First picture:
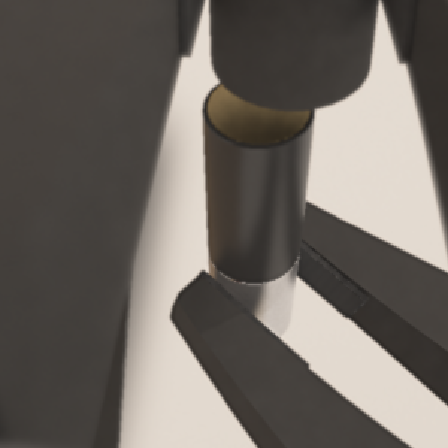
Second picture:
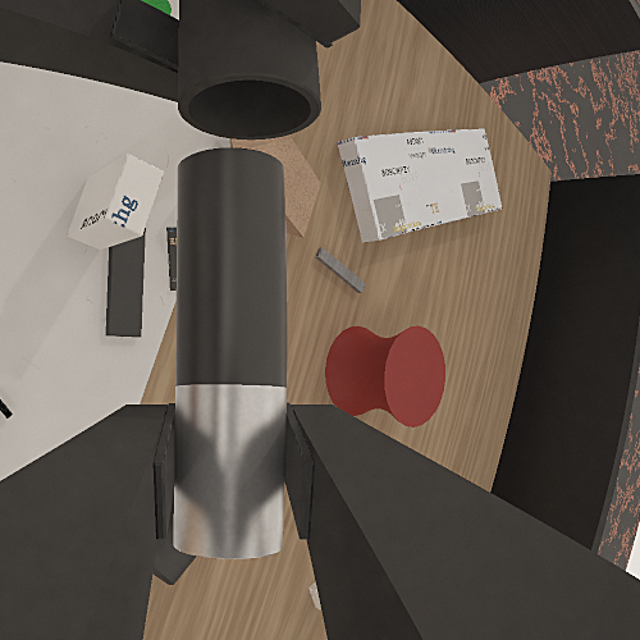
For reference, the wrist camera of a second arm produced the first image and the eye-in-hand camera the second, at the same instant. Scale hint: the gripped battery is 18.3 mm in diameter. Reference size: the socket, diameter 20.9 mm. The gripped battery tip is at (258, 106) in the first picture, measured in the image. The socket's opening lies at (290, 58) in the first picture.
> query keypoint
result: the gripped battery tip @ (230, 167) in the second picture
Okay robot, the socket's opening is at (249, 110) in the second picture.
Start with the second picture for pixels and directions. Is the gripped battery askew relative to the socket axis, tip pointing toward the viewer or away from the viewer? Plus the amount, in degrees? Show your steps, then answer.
If it were straight, the gripped battery would be seen about 66° from end-on
It's seen about 67° from end-on
Its rear end leans 67 - 66 = 1° away from the viewer, so its tip points toward the viewer
Answer: Toward, 1°
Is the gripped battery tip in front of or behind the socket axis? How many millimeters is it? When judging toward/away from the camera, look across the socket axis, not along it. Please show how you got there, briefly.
The second picture: tip at (230, 167), socket at (249, 110)
The first picture: tip at (258, 106), socket at (290, 58)
Let g be the gap along the axis, d the offset away from the second picture's camera, and s the offset to the right in the second picture
s ≈ -3.4 mm
In the second picture it looks 10.1 mm out along the axis: 0.87 g + 0.48 d + 0.01 s = 10.1
In the first picture it looks 8.0 mm out along the axis: 0.78 g - 0.38 d - 0.49 s = 8.0
Solving: g = 9.8 mm, d = 3.4 mm
Answer: Behind, 3.4 mm
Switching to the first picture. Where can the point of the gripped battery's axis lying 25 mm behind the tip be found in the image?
(255, 204)
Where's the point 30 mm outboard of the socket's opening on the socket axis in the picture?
(283, 188)
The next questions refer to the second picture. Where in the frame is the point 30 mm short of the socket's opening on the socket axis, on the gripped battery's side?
(251, 274)
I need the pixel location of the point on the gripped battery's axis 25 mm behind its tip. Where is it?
(231, 307)
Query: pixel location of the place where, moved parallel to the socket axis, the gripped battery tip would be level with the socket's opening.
(230, 119)
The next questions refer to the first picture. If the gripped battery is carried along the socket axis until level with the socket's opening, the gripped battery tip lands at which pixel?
(259, 59)
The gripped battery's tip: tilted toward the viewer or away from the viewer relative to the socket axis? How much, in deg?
Toward, 1°
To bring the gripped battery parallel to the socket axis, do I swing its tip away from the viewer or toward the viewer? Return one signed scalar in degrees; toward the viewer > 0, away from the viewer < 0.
-1
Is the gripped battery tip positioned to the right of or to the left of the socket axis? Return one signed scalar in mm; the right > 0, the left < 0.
-4.8
